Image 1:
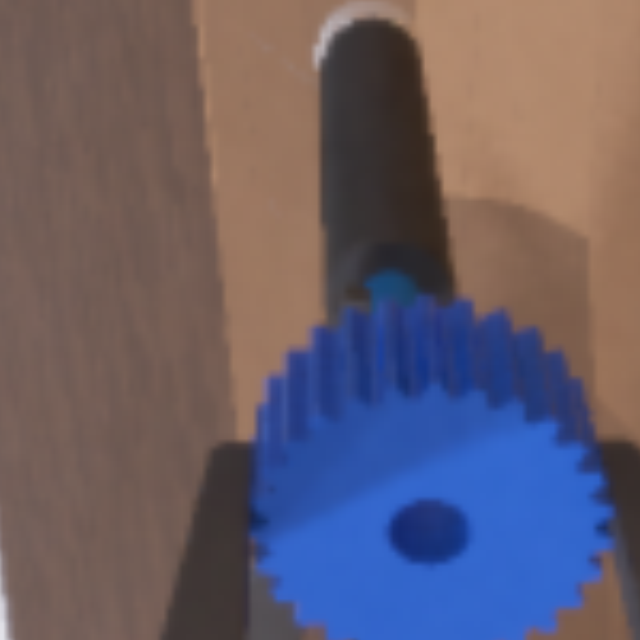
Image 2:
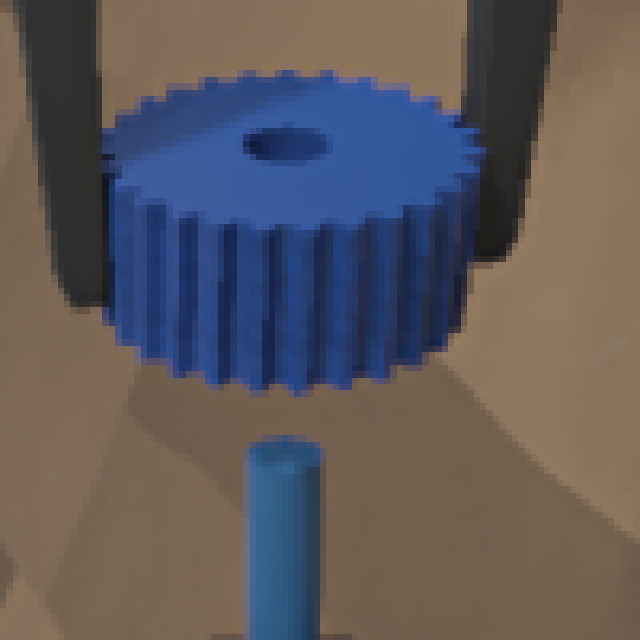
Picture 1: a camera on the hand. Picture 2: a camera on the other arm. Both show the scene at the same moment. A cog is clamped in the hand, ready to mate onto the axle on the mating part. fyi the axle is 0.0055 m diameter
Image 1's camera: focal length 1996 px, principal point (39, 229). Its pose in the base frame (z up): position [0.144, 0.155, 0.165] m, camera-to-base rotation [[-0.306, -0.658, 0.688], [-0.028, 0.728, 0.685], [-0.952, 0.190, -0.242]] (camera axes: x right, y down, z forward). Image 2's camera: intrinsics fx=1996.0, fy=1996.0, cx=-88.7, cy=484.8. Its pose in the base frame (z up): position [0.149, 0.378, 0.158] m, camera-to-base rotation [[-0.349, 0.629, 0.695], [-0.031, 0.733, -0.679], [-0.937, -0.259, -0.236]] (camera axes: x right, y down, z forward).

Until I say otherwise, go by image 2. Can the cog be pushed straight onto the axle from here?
Not yet. Tilt the cog's rear end 5.9 degrees farther from the camera, pivoting on its leading end. Move the cog 5.9 mm closer to the camera. Then slide it straight on.
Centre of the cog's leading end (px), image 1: (420, 434)
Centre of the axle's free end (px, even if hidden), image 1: (401, 441)
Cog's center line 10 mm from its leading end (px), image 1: (427, 515)
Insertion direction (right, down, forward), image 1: [0.12, -0.40, 0.91]
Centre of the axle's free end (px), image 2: (284, 454)
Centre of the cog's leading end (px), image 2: (280, 300)
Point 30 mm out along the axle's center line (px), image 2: (288, 35)
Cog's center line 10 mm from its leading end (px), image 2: (285, 171)
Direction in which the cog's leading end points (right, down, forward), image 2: [0.07, 0.83, 0.56]
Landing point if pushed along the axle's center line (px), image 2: (279, 416)
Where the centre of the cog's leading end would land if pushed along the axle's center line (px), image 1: (415, 378)
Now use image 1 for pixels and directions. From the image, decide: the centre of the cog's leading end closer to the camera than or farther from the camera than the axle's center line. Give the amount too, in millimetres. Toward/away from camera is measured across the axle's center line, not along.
Closer, 5.7 mm
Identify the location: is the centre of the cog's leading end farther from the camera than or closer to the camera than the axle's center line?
Closer
